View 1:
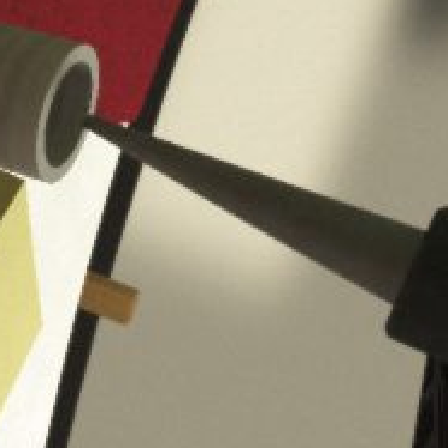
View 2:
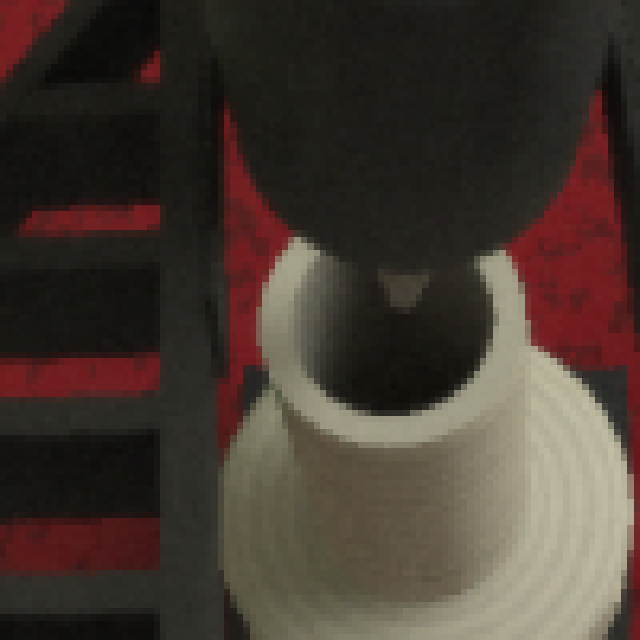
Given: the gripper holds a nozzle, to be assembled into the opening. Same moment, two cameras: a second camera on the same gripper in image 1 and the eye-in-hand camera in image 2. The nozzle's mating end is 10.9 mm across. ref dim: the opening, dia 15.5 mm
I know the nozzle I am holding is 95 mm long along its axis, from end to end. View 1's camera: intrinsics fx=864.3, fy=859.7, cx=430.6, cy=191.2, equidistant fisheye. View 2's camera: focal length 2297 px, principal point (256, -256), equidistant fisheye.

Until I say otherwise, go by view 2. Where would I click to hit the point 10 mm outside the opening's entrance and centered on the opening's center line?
(384, 271)
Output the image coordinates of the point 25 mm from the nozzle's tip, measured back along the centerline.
(405, 215)
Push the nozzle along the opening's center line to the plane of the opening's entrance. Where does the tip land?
(405, 306)
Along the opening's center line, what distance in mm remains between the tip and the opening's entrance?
2.4 mm
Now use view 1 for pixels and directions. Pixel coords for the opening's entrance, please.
(69, 114)
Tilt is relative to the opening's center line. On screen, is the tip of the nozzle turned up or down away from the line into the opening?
up
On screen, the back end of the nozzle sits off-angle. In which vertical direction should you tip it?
Up
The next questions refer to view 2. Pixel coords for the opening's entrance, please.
(392, 319)
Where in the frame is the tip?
(403, 295)
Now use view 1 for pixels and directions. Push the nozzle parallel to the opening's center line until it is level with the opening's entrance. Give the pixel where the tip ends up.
(72, 116)
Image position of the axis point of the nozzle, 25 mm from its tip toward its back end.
(242, 192)
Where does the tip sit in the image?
(87, 120)
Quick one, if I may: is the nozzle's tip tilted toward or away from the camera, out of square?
Away
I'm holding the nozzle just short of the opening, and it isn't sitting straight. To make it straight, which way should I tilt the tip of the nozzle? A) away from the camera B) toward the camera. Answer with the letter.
B
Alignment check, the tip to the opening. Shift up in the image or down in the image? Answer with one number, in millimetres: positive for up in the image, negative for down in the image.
0.1
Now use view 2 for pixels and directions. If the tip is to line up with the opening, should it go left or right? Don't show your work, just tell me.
left
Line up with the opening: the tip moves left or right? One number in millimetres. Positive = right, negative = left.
-1.1
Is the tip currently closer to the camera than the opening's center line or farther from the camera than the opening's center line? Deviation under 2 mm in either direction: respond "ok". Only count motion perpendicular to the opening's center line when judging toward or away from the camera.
ok
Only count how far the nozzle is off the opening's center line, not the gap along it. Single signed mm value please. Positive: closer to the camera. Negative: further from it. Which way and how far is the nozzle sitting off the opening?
-0.8
